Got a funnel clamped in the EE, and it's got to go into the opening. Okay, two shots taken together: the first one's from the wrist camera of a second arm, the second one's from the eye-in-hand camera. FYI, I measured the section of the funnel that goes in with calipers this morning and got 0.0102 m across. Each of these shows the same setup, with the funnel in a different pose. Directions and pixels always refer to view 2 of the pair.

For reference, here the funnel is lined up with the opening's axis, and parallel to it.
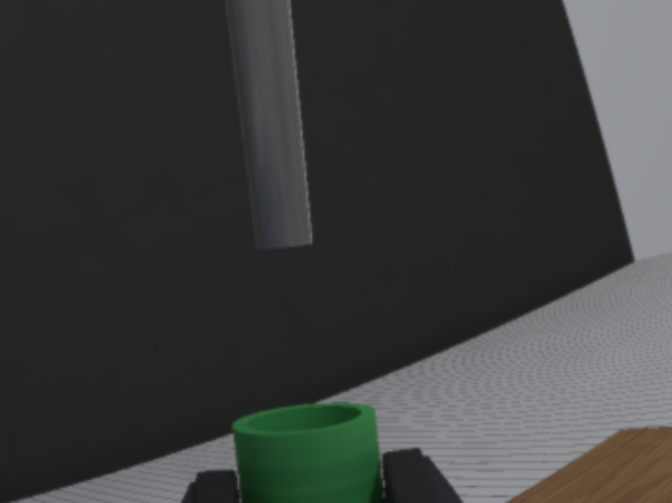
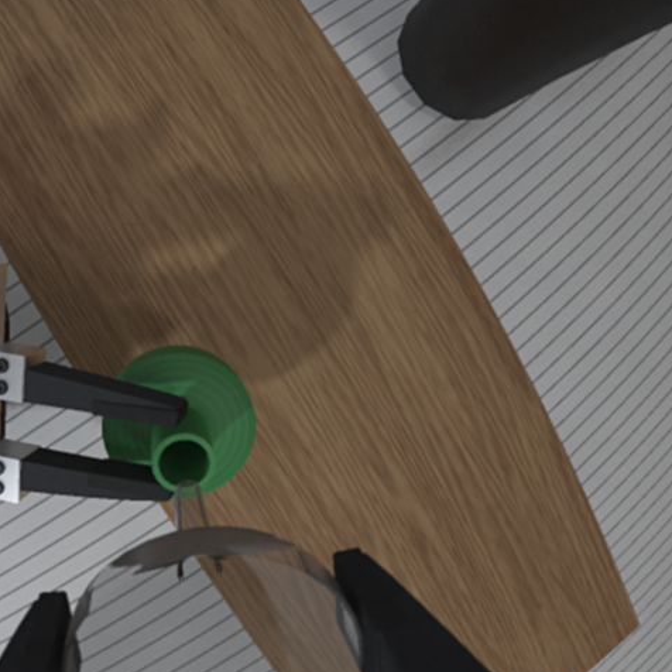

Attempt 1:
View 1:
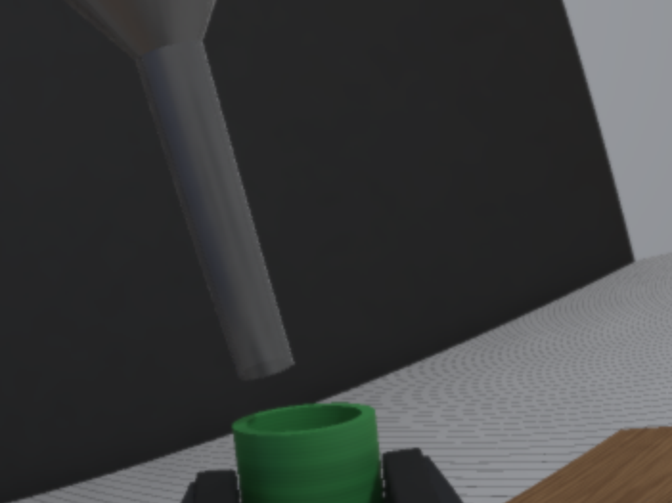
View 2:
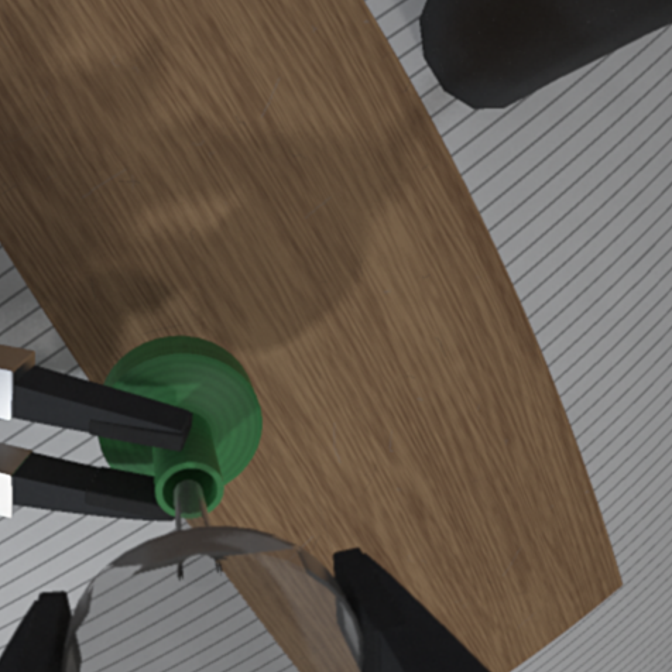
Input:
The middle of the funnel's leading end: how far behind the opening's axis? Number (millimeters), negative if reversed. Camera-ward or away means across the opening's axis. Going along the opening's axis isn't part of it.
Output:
-4.8
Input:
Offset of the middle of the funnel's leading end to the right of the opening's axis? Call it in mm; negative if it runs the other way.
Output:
-0.6
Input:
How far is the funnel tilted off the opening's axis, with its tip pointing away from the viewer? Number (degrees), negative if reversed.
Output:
11.1
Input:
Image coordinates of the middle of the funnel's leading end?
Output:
(188, 492)
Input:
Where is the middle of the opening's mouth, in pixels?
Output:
(190, 491)
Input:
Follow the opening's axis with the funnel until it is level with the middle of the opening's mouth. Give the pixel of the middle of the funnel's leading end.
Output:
(186, 478)
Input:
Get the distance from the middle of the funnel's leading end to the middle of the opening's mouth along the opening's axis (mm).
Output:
8.1

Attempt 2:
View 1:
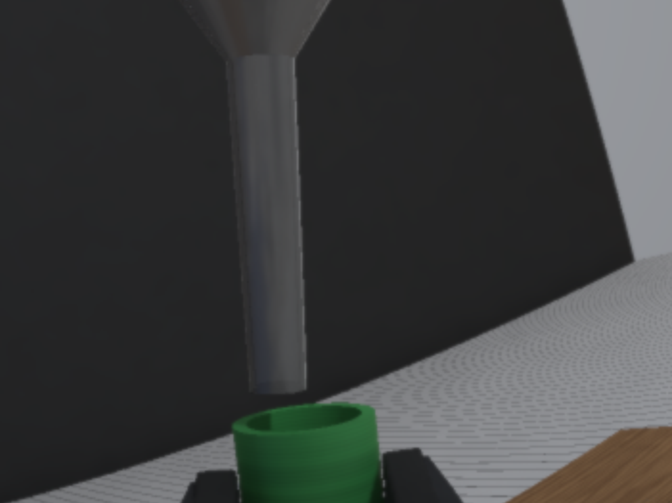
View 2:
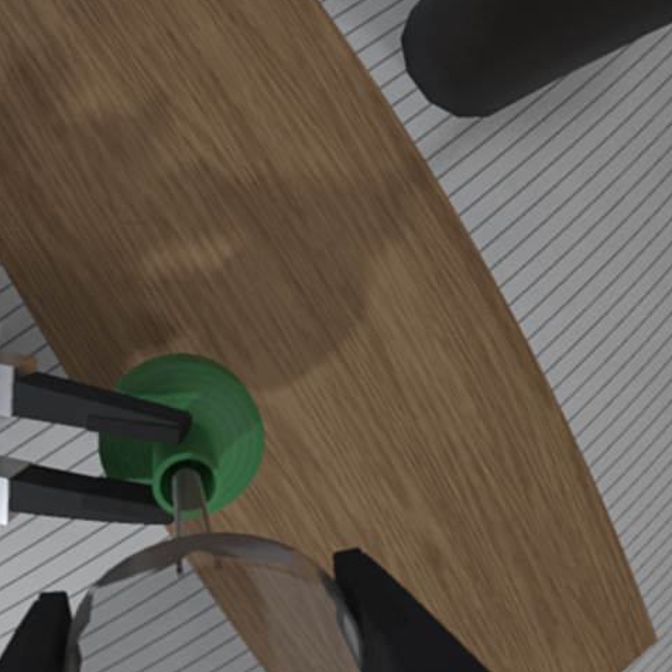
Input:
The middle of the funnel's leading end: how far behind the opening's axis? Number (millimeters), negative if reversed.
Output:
-3.3
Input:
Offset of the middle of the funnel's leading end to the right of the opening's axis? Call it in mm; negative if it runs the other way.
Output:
-0.2
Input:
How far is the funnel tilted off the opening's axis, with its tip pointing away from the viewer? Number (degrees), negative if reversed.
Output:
-3.1
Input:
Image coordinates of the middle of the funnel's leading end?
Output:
(186, 481)
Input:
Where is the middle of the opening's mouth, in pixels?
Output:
(187, 485)
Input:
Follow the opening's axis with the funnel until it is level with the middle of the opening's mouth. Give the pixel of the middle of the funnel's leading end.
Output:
(185, 475)
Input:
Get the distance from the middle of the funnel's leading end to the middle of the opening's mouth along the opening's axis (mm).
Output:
4.9

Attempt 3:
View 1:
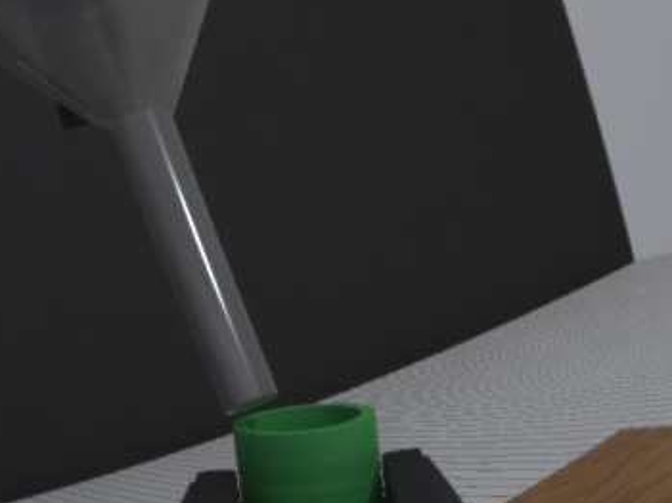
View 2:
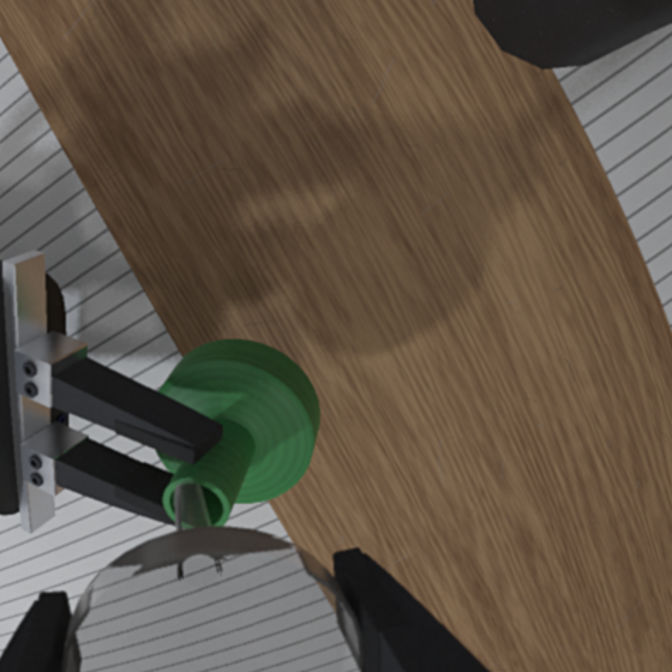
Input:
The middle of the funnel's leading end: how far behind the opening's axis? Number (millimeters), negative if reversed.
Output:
-6.3
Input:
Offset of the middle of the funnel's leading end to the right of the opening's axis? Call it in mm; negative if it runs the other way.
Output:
-3.9
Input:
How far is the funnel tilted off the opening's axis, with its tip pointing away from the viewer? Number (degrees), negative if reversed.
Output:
21.8
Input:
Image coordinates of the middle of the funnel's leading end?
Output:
(188, 492)
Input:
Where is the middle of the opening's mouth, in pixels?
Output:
(196, 506)
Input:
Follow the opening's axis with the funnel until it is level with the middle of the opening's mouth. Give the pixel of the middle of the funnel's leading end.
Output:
(191, 486)
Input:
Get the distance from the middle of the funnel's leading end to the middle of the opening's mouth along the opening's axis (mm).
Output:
3.3
